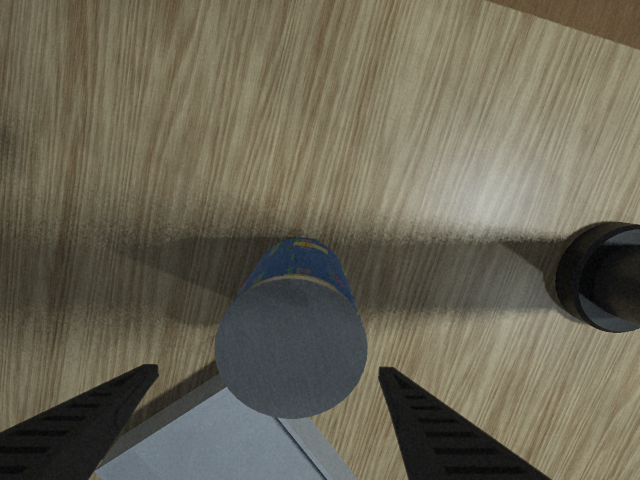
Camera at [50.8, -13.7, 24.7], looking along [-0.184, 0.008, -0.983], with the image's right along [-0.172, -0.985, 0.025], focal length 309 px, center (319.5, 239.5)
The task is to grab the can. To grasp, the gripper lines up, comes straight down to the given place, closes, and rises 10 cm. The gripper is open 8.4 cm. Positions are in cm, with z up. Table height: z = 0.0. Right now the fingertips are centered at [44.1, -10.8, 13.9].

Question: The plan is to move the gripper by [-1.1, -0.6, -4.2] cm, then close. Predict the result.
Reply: It's held firmly, and lifts cleanly.

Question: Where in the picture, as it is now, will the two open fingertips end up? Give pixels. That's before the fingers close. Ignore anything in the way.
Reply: [214, 338] and [375, 341]

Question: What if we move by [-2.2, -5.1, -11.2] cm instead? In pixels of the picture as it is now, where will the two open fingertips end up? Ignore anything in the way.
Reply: [306, 295] and [418, 297]

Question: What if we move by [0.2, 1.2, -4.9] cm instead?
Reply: [181, 316] and [337, 319]
